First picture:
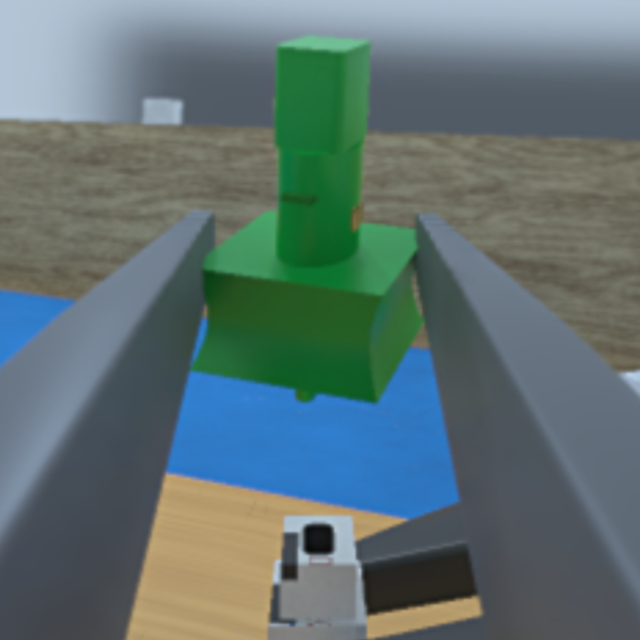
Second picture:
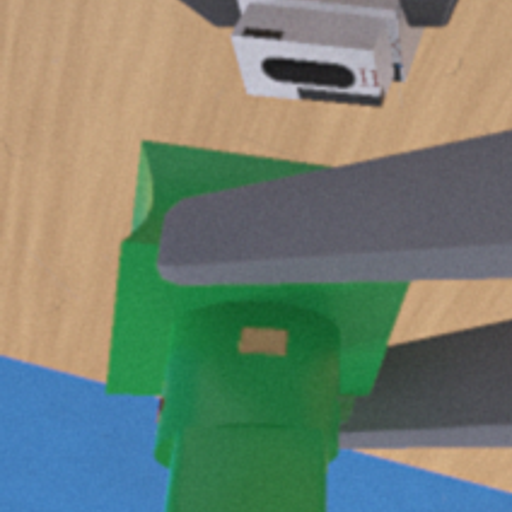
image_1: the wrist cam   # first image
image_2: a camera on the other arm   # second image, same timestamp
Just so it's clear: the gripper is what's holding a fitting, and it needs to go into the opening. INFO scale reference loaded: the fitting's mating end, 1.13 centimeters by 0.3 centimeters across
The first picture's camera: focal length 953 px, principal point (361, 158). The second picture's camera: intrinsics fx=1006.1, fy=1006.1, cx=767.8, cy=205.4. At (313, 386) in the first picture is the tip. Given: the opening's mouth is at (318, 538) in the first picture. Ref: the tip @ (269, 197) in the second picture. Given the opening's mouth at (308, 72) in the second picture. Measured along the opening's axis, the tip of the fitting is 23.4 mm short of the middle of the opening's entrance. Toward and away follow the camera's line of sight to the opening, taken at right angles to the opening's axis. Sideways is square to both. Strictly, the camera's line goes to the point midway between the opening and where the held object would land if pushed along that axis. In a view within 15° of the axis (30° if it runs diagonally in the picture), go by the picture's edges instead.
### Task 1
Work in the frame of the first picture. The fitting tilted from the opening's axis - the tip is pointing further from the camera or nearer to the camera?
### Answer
Further

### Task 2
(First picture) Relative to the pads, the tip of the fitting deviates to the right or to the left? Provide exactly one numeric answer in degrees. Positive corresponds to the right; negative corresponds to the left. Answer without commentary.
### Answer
-1

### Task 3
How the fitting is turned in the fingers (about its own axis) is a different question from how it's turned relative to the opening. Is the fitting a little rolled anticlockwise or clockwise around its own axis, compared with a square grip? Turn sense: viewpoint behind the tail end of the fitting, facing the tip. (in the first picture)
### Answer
Clockwise

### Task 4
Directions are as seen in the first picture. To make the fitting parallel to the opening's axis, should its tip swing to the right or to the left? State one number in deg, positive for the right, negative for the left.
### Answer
1

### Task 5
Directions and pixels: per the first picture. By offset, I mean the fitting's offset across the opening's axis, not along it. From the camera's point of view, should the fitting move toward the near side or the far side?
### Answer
Toward the far side.

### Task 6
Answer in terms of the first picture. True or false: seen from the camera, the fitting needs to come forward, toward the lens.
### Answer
False

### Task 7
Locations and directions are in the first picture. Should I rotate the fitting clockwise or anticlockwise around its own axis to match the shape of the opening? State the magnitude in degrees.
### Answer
18° anticlockwise

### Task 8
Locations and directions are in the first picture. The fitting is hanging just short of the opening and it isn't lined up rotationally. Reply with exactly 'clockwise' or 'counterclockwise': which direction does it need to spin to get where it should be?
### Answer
counterclockwise
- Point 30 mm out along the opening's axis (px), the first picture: (322, 340)
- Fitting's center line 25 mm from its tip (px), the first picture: (318, 227)
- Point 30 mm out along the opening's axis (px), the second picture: (237, 227)
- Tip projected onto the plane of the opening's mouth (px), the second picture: (321, 80)
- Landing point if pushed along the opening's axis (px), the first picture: (310, 542)
